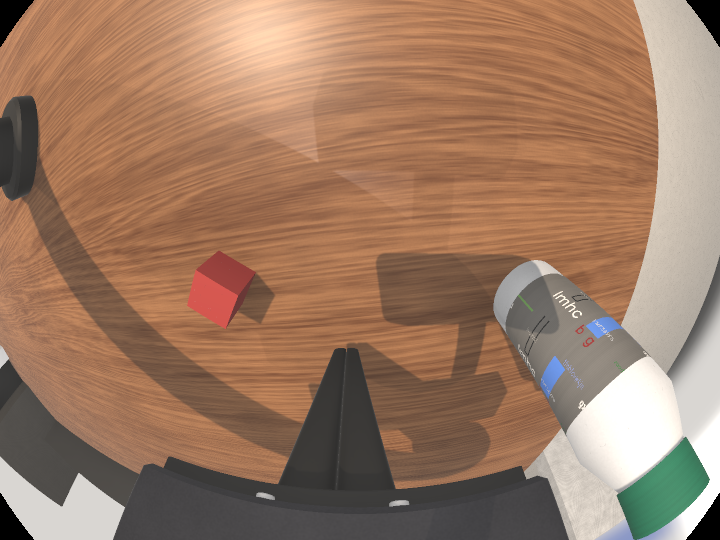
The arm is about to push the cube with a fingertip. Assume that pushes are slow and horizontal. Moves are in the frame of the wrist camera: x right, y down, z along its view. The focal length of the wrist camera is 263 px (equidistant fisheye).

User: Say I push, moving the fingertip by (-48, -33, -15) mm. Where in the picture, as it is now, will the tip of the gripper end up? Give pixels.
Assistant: (231, 280)

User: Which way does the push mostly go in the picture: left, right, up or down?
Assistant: left

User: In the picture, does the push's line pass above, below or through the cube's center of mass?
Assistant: Above it

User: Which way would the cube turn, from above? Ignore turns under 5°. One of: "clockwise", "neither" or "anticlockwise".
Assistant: anticlockwise

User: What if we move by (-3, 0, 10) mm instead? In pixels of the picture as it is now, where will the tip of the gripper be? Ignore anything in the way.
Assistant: (340, 344)

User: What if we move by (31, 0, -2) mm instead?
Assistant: (414, 351)

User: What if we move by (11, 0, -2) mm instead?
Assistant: (370, 352)
